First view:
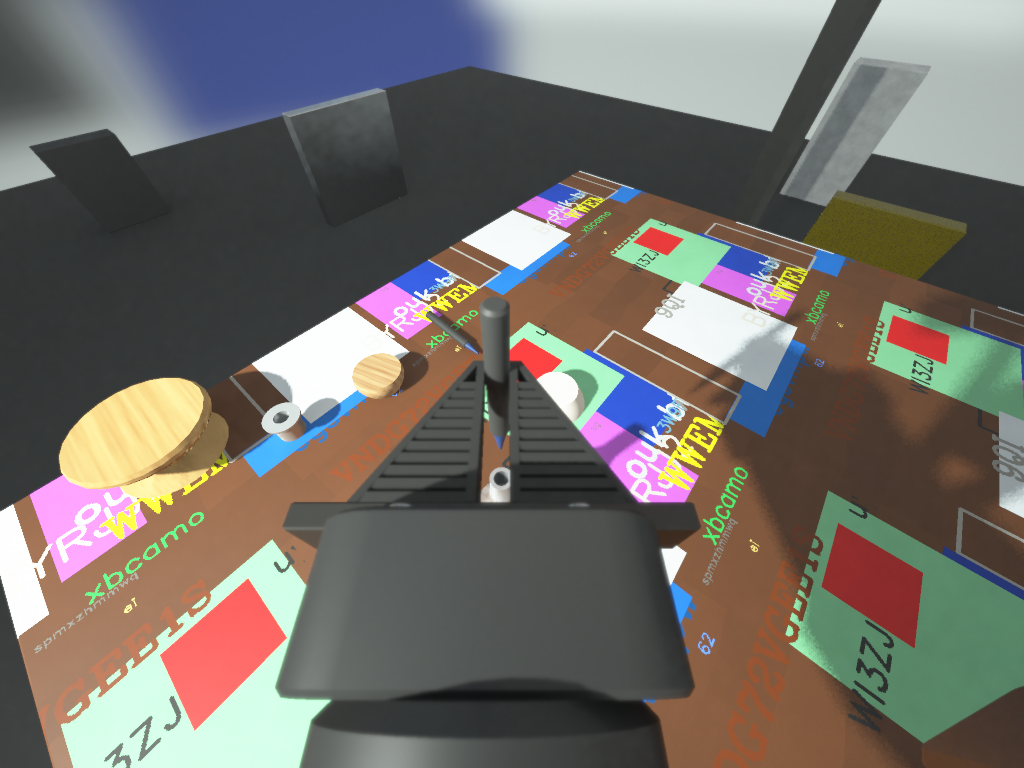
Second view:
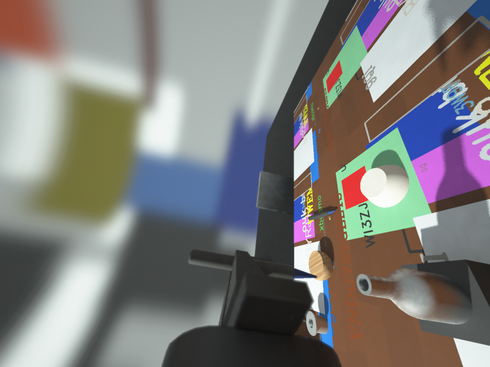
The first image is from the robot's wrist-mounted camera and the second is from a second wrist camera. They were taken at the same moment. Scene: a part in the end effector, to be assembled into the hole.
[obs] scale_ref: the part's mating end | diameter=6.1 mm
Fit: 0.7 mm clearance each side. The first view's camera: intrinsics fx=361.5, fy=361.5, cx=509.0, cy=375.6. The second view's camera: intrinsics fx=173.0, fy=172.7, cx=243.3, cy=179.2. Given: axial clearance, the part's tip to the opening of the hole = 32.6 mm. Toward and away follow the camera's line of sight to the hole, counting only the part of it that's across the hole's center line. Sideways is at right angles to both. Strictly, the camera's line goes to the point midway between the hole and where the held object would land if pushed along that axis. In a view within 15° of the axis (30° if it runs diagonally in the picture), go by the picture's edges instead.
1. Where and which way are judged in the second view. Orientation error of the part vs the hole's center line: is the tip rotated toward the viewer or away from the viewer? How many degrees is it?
0°

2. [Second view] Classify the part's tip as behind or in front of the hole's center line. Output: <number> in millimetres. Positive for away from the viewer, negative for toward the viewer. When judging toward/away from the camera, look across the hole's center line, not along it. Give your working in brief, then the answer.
The second view: tip at [316, 276], hole at [363, 284]
The first view: tip at [500, 448], hole at [501, 478]
Let g be the gap along the axis, d the offset away from the second view's camera, and s the offset downward in the second view
s ≈ 0.2 mm
In the second view it looks 23.9 mm out along the axis: 0.74 g + 0.67 d = 23.9
In the first view it looks 0.2 mm across the axis (right is positive): -0.69 d - 0.72 s = 0.2
Solving: g = 32.7 mm, d = -0.5 mm
So: -0.5
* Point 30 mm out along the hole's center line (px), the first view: [500, 449]
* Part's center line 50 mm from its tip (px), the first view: [497, 372]
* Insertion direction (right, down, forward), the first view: [0.00, 0.63, 0.78]
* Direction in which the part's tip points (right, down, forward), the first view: [0.00, 0.63, 0.78]
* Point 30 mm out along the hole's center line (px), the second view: [320, 277]
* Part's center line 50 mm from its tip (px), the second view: [236, 263]
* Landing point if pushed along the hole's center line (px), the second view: [364, 284]
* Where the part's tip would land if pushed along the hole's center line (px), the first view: [501, 479]
